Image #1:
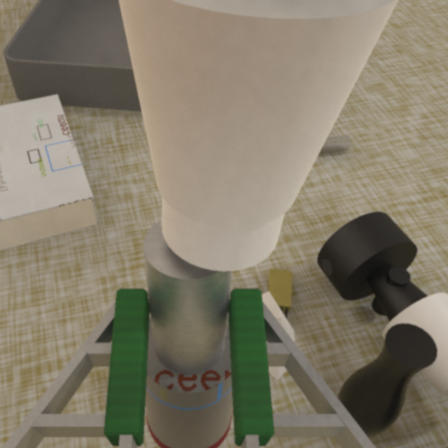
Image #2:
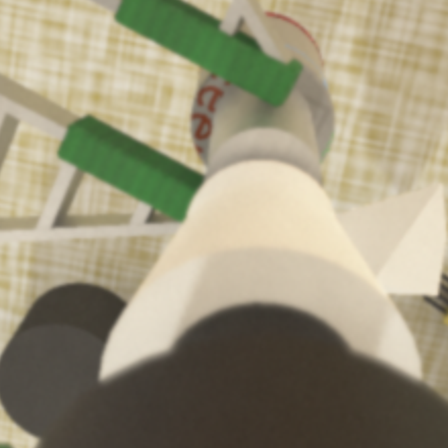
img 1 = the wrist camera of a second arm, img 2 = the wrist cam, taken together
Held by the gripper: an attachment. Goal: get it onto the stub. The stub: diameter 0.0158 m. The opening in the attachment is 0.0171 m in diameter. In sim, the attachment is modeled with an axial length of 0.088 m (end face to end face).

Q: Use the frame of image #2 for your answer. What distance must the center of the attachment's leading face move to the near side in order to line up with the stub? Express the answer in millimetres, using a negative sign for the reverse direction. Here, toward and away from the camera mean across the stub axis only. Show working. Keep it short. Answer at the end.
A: Image #2: leading end at (260, 231), stub at (263, 186)
Image #1: leading end at (219, 228), stub at (189, 243)
Let g be the gap along the axis, d the offset away from image #2's camera, and s the offset to the right in image #2
s ≈ -0.5 mm
In image #2 it looks 6.0 mm out along the axis: 0.3 g + 0.95 d + 0.01 s = 6.0
In image #1 it looks 2.7 mm out along the axis: 0.68 g + 0.33 d + 0.66 s = 2.7
Solving: g = 1.6 mm, d = 5.8 mm
Answer: 5.8
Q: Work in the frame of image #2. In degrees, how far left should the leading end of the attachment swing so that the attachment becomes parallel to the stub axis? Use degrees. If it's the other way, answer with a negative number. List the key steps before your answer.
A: Leading end at (260, 231)
50 mm back along its center line: (260, 437)
If it were straight, that would be at (262, 411)
The difference has a component of 2.5 px left
At about 10.6 px/mm, that's 2.5 / 10.6 = 0.2 mm
Its back end leans asin(0.2 / 50) = 0° that way
Answer: 0
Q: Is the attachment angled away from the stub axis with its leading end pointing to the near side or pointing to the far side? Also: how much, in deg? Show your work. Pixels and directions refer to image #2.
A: If it were straight, the attachment would be seen about 20° from end-on
It's seen about 23° from end-on
Its back end leans 23 - 20 = 3° to the far side, so its leading end points to the near side
Answer: 3° to the near side
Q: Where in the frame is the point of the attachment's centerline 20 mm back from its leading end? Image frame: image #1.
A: (233, 129)
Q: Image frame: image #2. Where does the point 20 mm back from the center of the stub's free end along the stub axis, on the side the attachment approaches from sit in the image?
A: (264, 237)
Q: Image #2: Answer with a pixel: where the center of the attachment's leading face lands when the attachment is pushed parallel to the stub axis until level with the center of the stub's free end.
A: (260, 227)
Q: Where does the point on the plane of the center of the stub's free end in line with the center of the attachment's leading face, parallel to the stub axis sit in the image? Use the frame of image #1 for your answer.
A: (219, 234)
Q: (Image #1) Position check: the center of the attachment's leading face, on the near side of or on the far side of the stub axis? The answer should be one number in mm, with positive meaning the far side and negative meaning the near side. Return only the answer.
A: 2.4
